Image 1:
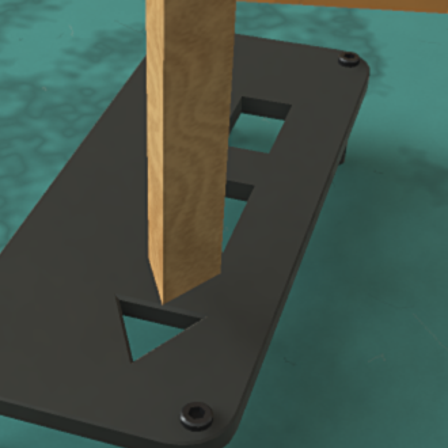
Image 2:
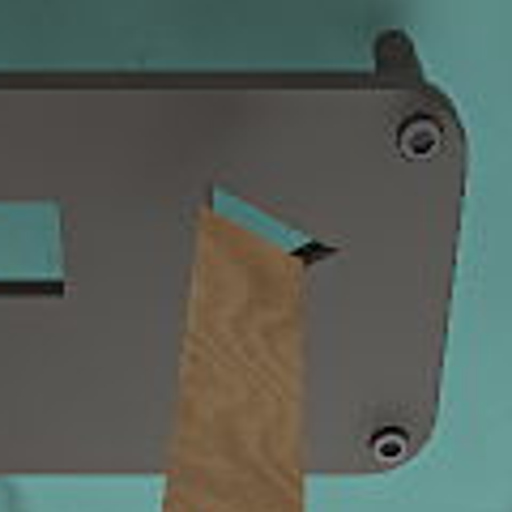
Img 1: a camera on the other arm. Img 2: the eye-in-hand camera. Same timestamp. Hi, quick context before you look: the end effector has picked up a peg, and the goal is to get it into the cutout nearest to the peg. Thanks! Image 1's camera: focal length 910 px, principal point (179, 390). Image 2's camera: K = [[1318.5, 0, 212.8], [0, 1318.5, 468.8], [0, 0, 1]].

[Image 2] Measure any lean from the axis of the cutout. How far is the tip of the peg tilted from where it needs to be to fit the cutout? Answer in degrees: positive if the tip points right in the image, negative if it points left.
+3°
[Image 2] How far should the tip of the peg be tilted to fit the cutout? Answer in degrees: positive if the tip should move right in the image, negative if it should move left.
-3°
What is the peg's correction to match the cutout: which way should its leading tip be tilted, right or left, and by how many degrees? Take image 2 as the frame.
Left, 3 degrees
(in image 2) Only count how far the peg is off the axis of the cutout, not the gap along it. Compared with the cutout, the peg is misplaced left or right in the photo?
Left
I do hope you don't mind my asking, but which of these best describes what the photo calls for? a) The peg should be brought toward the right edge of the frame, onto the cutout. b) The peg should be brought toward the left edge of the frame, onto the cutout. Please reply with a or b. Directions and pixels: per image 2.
a
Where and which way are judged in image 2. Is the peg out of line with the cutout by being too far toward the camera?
Yes
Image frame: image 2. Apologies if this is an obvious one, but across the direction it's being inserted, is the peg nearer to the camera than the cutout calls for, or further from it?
nearer
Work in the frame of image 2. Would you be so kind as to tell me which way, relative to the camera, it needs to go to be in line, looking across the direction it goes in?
Away from the camera
